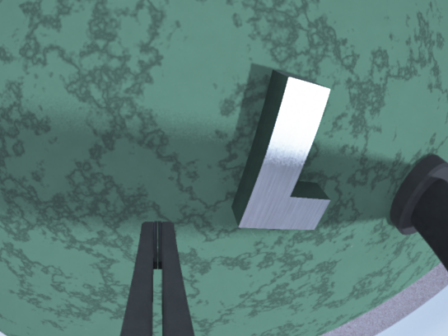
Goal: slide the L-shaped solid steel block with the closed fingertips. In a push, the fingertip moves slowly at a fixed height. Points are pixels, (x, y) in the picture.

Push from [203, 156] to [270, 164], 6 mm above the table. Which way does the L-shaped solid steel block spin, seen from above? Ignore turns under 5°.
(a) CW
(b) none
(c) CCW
b
